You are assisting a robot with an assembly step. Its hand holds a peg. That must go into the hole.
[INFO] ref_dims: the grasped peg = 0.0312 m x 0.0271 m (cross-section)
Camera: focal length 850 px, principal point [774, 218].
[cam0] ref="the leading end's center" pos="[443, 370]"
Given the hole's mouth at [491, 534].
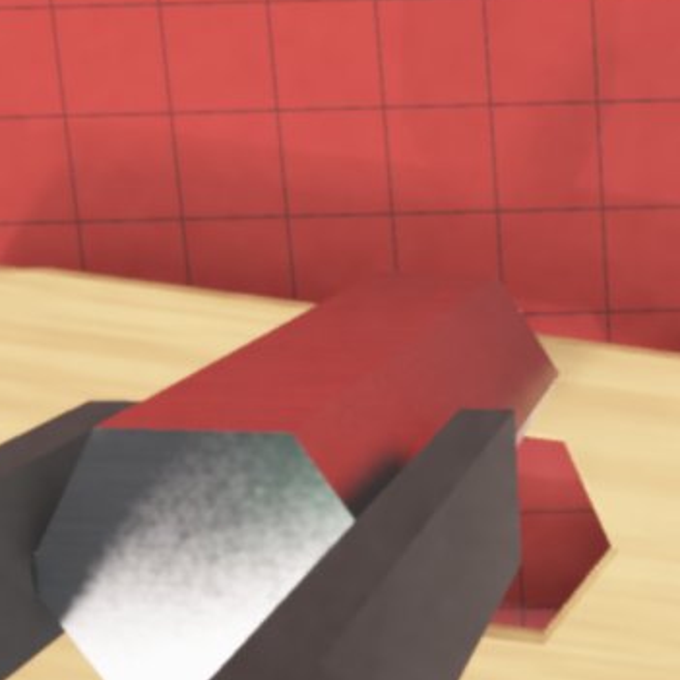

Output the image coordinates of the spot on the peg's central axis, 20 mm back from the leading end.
[369, 439]

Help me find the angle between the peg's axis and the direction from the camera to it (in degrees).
31

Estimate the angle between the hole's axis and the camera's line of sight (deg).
32

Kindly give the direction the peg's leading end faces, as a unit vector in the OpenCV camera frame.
[0.03, -0.20, 0.98]

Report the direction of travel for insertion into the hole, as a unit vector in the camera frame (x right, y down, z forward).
[0.00, -0.12, 0.99]

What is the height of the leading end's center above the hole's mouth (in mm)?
7.5

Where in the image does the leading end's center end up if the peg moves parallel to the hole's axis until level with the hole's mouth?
[464, 355]

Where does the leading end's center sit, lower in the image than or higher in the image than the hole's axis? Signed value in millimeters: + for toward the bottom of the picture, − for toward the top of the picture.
-26.9

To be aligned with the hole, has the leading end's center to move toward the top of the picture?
No

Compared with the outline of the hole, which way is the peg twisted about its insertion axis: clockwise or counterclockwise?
It's twisted counterclockwise.

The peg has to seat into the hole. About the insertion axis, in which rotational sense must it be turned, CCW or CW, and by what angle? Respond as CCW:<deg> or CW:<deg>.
CW:7

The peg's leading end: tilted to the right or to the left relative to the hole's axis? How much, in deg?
1 degree right

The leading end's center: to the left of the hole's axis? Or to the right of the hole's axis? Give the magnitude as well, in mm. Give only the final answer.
2.9 mm left

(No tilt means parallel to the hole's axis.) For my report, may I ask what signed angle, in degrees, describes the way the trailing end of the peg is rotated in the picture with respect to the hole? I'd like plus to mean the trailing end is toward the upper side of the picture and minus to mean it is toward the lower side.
-5°

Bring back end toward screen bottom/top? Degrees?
Toward screen top, 5°
